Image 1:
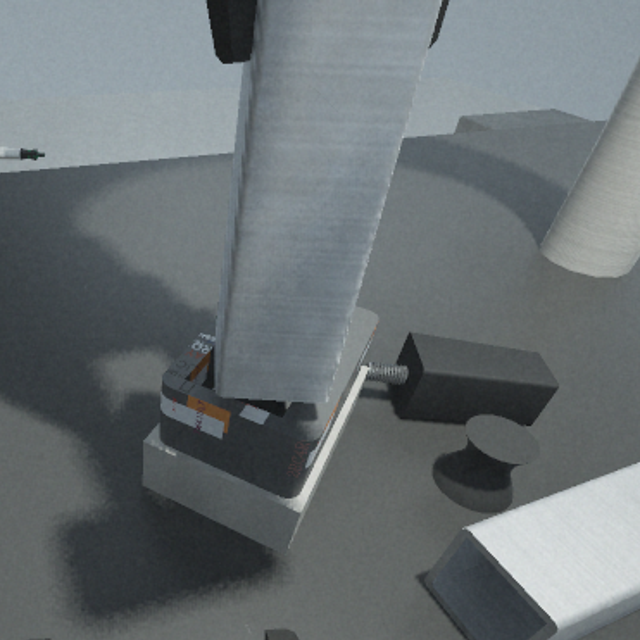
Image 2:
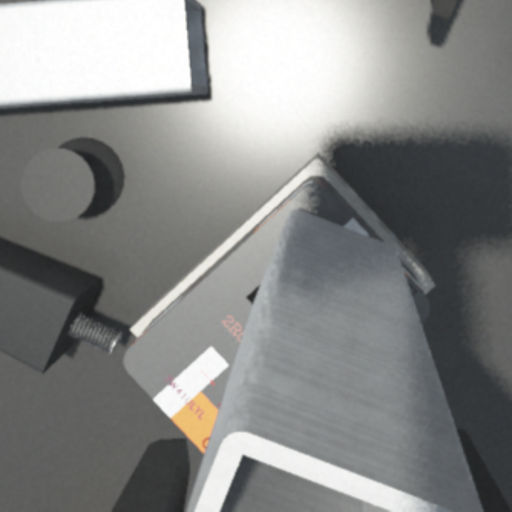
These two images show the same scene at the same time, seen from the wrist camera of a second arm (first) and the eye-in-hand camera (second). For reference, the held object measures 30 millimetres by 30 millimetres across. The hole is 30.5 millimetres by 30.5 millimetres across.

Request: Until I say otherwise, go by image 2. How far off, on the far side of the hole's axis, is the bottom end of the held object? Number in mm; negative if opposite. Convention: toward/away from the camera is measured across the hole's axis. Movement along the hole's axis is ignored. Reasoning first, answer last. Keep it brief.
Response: Image 2: leading end at [324, 280], hole at [325, 301]
Image 1: leading end at [267, 367], hole at [252, 369]
Let g be the gap along the axis, d the offset away from image 2's camera, and s the offset to the right in image 2
s ≈ -0.3 mm
In image 2 it looks -5.3 mm out along the axis: 0.28 g + 0.96 d = -5.3
In image 1 it looks 1.1 mm out along the axis: 0.79 g + 0.53 d - 0.32 s = 1.1
Solving: g = 6.2 mm, d = -7.3 mm
Answer: -7.3

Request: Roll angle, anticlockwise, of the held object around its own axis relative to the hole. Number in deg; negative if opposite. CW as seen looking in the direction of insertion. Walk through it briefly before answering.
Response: Across its leading end, its midline runs from [270, 259] to [378, 300]
Matched to the hole, that would run from [285, 238] to [363, 321]
So it's rolled about 26° anticlockwise
Answer: 26

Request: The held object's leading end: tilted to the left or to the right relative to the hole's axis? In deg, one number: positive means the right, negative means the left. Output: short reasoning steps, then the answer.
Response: Leading end at [324, 280]
50 mm back along its center line: [320, 368]
If it were straight, that would be at [323, 349]
The difference has a component of 2.8 px to the left
At about 5.4 px/mm, that's 2.8 / 5.4 = 0.5 mm
Its tail end leans asin(0.5 / 50) = 1° that way, so its leading end points to the right
Answer: 1

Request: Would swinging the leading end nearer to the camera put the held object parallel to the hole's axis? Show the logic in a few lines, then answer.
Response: If it were straight, the held object would be seen about 15° from end-on
It's seen about 19° from end-on
Its tail end leans 19 - 15 = 4° further from the camera, so its leading end points nearer to the camera
Answer: No

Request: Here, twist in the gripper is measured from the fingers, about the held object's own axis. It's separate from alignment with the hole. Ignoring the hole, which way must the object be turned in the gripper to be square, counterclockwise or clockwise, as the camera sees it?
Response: It must be turned counterclockwise in the gripper.
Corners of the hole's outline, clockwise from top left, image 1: [228, 329], [317, 360], [282, 417], [184, 379]
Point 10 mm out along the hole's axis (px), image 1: [258, 342]
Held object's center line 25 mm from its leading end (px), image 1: [282, 287]
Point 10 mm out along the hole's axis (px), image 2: [325, 312]
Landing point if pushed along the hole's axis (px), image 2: [324, 274]
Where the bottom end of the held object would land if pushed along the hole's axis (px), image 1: [263, 384]

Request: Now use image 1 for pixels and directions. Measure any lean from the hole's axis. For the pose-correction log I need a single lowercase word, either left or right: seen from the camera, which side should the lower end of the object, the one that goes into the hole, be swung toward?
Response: left

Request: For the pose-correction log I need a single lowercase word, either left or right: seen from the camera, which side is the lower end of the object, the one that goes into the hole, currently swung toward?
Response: right

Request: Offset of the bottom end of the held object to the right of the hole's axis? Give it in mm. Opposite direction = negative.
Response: 4.1

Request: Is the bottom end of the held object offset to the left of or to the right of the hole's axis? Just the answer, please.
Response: Right
